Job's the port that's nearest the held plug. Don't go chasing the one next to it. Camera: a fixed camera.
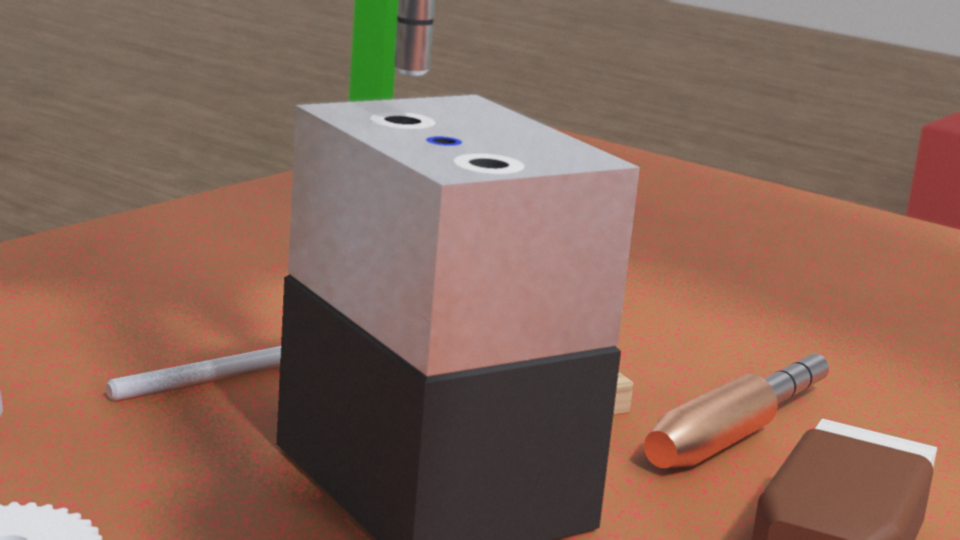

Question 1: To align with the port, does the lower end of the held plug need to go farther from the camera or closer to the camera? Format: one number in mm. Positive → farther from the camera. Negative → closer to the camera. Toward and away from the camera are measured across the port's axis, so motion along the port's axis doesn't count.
+2.7

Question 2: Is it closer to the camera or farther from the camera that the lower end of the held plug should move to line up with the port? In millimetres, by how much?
Farther, 2.7 mm

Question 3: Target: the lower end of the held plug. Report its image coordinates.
(411, 72)

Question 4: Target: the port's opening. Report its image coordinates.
(402, 120)

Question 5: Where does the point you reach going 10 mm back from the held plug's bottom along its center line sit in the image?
(415, 16)

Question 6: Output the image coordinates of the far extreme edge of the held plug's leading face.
(411, 69)

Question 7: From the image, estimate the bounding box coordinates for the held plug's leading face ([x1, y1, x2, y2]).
[399, 69, 423, 75]

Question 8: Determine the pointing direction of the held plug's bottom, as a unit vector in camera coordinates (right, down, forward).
[-0.08, 0.94, 0.33]

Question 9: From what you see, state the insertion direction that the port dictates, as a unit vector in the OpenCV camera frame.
[-0.08, 0.94, 0.33]

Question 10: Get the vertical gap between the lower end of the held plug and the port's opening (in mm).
9.5 mm

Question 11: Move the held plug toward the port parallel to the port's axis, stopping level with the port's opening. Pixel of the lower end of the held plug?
(407, 124)

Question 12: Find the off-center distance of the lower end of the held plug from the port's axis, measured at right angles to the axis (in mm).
2.8 mm
